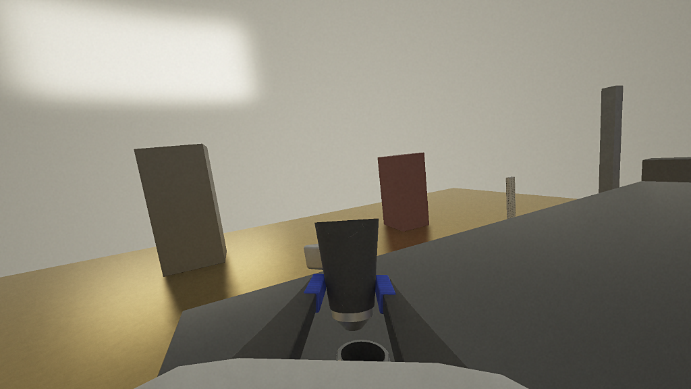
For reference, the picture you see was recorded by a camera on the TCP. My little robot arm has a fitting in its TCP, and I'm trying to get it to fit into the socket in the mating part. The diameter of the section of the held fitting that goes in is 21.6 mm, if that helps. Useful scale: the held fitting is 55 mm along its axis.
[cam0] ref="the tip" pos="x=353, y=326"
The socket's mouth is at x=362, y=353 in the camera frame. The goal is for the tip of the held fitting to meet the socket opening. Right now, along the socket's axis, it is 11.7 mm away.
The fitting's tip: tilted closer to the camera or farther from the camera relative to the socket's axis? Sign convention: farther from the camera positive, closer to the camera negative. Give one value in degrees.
-5
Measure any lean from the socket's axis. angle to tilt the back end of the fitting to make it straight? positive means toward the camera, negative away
+5°
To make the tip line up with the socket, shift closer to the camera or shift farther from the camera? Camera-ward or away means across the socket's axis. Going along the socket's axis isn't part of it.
Closer
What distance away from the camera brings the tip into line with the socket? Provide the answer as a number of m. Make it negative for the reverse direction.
-0.0032
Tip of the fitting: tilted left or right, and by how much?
Right by 4°
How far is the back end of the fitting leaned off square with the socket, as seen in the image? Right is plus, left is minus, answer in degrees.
-4°
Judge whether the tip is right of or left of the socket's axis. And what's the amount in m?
0.0048 m left
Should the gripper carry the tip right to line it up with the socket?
Yes
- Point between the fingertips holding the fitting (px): x=350, y=282
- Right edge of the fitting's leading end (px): x=362, y=326
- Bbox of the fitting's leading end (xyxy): [344, 323, 362, 330]
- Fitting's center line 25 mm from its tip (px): x=350, y=277
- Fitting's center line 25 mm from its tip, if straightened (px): x=353, y=278
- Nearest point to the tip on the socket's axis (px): x=362, y=330
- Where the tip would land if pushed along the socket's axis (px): x=353, y=349
